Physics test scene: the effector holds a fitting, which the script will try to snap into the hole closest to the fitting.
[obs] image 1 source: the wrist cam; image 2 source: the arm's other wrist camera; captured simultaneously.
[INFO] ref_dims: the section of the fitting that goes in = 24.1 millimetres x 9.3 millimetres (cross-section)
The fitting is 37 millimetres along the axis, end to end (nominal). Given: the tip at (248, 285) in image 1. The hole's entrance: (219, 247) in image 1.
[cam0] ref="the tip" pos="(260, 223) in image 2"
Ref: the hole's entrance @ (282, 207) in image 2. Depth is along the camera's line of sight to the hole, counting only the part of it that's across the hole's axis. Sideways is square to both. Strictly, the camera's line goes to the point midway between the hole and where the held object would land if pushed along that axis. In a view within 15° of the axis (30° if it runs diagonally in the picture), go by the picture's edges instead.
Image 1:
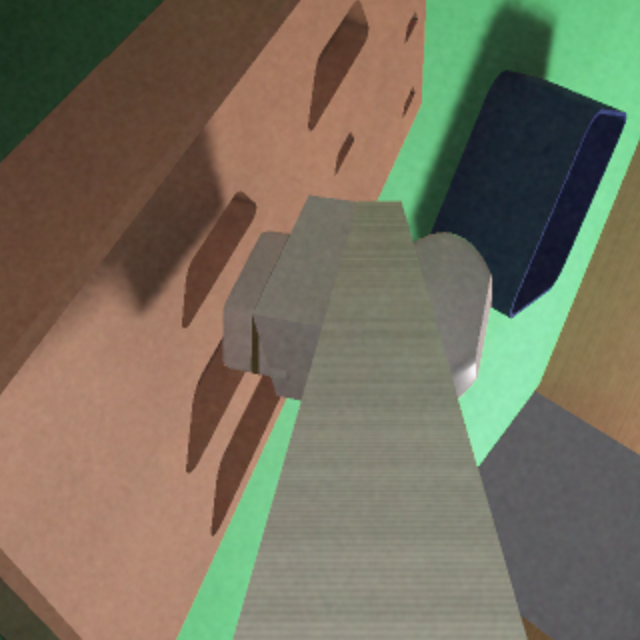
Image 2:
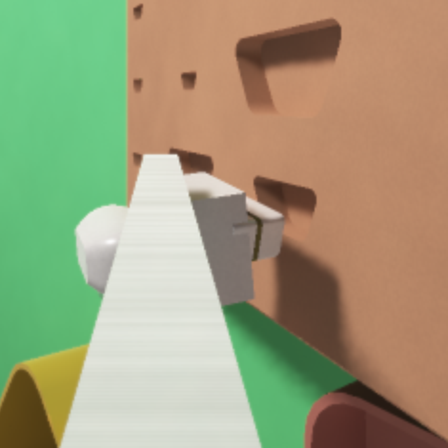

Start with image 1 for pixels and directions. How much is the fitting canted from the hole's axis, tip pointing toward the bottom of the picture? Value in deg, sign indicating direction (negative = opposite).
+7
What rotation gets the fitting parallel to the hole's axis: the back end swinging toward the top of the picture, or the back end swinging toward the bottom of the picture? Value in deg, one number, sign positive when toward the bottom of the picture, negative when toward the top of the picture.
+7
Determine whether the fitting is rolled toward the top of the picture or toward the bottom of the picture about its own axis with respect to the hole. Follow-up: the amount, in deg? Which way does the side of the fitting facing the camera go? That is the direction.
3° up
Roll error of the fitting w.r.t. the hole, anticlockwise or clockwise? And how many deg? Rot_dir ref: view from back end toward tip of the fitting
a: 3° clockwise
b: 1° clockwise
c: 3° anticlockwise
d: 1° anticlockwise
a
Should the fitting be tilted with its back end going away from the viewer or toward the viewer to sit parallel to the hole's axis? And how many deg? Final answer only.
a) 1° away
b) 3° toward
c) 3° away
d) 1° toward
c
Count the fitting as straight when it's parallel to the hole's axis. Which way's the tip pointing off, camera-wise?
Away from the camera.
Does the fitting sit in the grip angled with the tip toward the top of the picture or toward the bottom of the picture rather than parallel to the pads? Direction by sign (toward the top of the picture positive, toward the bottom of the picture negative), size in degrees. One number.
0
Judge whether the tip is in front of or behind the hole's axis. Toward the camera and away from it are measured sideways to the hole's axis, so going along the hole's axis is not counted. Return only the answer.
in front
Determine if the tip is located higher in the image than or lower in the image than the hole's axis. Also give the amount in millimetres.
4.2 mm lower
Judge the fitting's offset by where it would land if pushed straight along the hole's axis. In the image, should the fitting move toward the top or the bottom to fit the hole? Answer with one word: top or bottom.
top
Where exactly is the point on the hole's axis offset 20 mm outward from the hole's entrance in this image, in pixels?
(329, 281)
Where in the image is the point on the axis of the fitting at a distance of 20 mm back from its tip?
(370, 306)
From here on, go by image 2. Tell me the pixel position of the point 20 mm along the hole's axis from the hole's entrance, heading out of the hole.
(199, 213)
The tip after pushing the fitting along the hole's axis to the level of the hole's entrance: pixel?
(297, 220)
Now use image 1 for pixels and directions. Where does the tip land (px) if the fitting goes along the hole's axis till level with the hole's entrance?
(199, 269)
